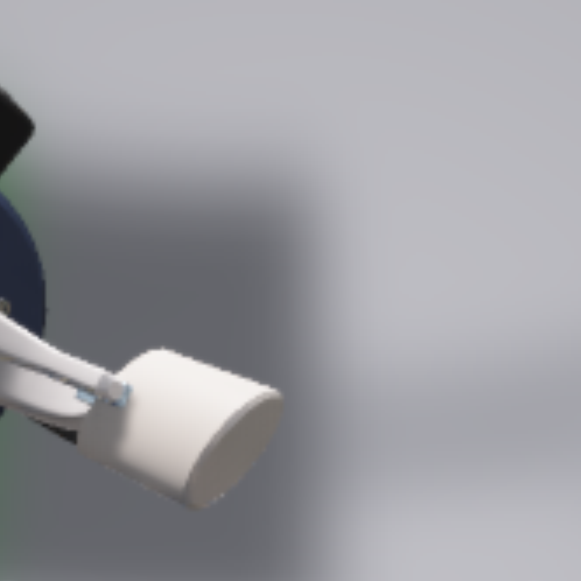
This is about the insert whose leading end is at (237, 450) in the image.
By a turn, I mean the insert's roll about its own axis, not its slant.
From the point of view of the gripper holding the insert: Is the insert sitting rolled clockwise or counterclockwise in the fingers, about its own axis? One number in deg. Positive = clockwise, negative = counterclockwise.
-16
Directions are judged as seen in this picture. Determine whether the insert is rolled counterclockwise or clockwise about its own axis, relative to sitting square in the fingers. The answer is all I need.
clockwise
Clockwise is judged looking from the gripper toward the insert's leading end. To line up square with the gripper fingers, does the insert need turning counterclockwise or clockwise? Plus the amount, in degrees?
clockwise, 16 deg
